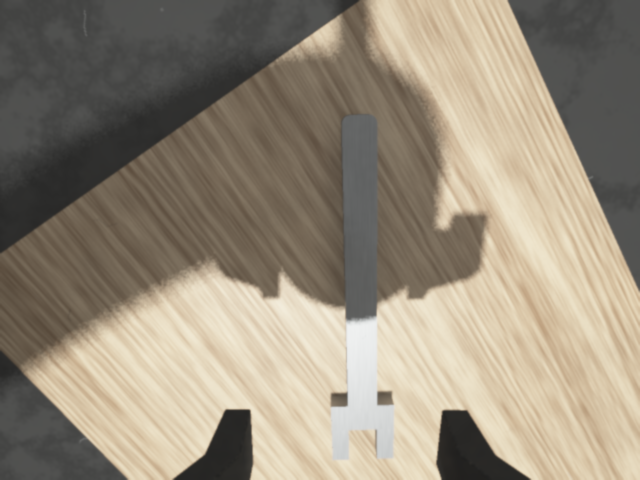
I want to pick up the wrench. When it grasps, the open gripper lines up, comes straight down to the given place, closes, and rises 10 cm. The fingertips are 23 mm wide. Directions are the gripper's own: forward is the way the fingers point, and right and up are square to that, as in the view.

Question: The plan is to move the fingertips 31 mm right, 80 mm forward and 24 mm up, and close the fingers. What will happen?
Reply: It's held firmly, and lifts cleanly.
